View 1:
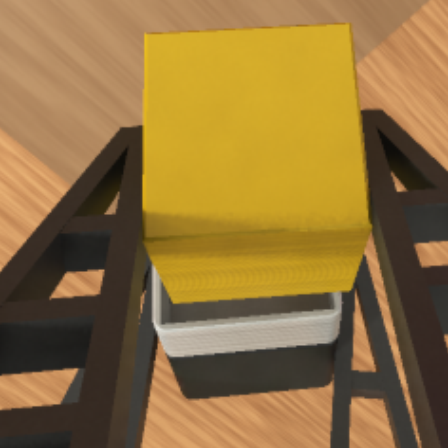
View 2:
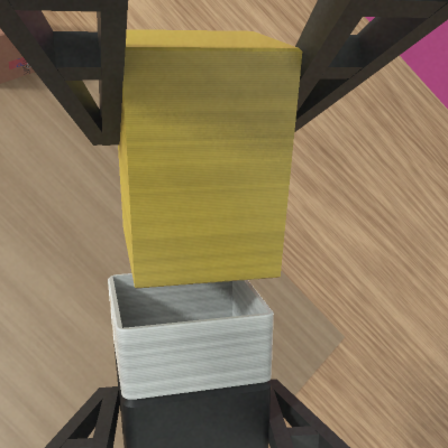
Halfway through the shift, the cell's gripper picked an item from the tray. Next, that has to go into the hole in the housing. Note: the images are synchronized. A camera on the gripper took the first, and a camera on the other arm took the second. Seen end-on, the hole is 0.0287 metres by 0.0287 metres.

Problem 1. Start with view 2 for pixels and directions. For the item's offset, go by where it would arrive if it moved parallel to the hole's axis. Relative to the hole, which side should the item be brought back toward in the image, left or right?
Left
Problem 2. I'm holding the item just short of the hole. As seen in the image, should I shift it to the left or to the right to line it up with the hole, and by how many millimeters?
To the left, 2.7 mm
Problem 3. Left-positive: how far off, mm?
-2.7 mm
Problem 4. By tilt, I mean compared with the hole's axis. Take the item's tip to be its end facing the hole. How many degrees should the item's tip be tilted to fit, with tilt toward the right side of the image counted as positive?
1.7°
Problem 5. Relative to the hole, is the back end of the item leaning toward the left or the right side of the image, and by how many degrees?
Toward the right side, 1.7 degrees
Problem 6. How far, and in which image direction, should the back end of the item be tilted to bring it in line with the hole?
1.7° to the left
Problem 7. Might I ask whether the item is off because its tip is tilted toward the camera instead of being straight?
No
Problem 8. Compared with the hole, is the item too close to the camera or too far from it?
Too far
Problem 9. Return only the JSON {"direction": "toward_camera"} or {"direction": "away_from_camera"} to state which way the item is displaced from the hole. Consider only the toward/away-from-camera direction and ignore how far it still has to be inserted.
{"direction": "away_from_camera"}
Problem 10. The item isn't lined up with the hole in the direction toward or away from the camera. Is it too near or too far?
Too far
